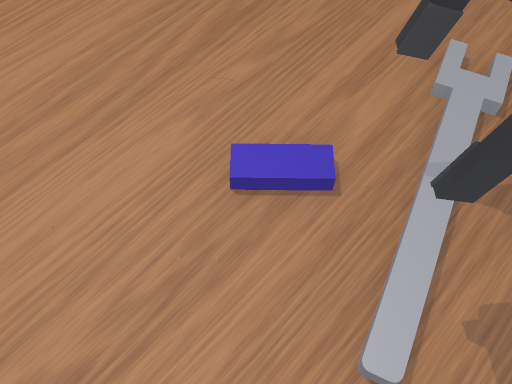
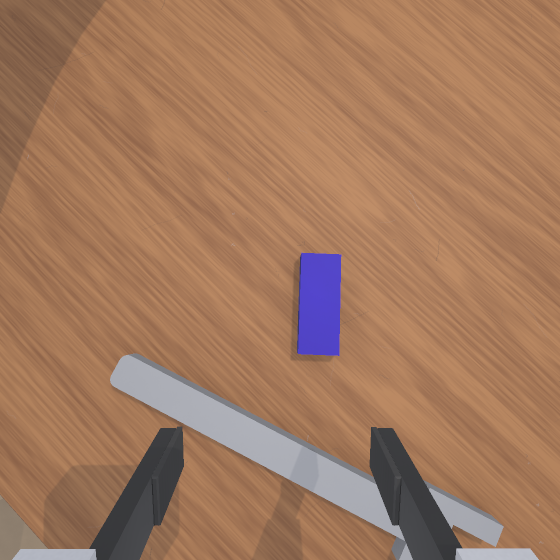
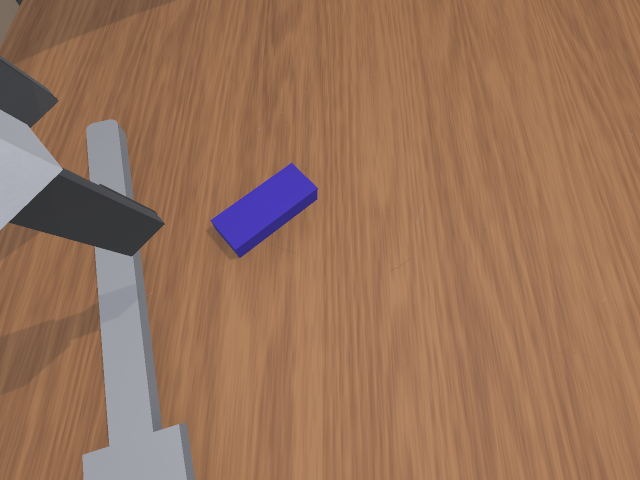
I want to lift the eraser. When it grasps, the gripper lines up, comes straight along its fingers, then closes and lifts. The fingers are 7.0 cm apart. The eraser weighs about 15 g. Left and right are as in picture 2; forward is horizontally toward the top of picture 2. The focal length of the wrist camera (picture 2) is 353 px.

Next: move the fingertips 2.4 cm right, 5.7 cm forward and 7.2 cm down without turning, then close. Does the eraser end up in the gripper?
Yes.

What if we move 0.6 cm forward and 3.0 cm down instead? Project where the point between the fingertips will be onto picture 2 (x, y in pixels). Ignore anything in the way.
(277, 409)

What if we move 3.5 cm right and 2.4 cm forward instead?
(368, 380)

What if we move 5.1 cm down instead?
(277, 412)

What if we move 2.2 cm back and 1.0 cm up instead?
(276, 525)

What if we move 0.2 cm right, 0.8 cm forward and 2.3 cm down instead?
(282, 408)

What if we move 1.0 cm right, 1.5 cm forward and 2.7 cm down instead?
(298, 392)

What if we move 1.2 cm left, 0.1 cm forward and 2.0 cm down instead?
(250, 428)
